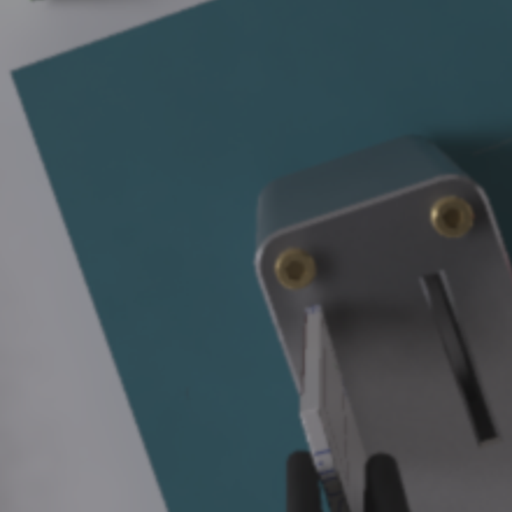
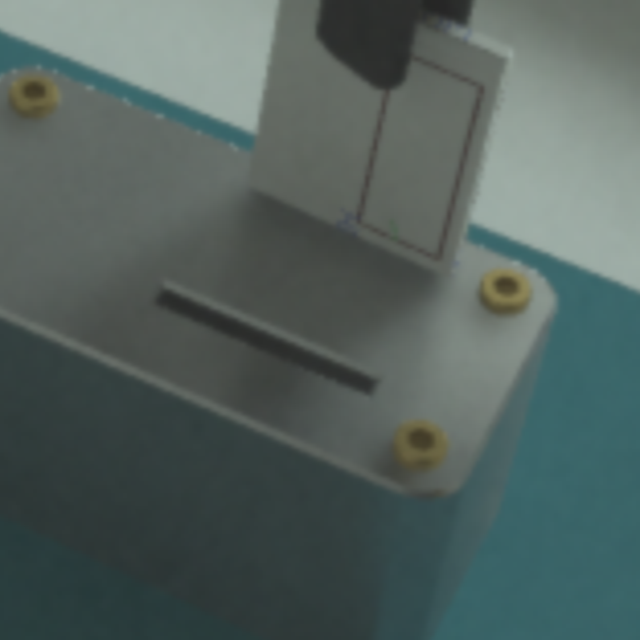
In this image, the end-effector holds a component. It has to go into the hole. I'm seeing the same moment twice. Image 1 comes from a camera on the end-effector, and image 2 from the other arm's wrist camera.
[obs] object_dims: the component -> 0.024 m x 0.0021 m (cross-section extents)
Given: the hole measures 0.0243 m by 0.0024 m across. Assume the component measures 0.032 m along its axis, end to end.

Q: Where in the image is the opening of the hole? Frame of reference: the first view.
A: (461, 359)
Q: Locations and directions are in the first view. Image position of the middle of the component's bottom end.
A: (337, 388)
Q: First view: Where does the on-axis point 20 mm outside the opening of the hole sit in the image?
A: (495, 425)
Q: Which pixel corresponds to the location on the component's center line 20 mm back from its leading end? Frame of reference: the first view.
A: (340, 461)
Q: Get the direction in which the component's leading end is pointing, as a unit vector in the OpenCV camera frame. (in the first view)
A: [0.12, -0.06, 0.99]
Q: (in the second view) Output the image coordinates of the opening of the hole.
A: (264, 337)
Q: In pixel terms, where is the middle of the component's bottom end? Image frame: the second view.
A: (351, 226)
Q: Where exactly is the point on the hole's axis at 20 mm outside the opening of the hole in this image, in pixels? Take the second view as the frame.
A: (284, 212)
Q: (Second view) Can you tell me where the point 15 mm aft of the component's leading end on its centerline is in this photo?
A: (372, 127)
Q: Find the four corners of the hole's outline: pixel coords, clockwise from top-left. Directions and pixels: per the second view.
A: (164, 283), (378, 375), (368, 392), (153, 299)
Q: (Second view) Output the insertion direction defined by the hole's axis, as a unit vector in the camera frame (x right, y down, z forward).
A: [-0.02, 0.66, 0.75]
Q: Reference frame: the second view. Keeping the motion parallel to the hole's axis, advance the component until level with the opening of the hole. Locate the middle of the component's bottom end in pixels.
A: (350, 231)
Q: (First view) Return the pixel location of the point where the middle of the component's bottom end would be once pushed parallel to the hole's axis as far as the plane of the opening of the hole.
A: (337, 385)
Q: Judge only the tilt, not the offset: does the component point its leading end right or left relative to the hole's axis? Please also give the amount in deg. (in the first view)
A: Right, 3.4 degrees
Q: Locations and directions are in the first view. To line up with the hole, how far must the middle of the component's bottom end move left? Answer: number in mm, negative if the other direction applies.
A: -17.4
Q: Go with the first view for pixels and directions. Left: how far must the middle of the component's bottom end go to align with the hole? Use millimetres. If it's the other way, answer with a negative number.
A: -17.4
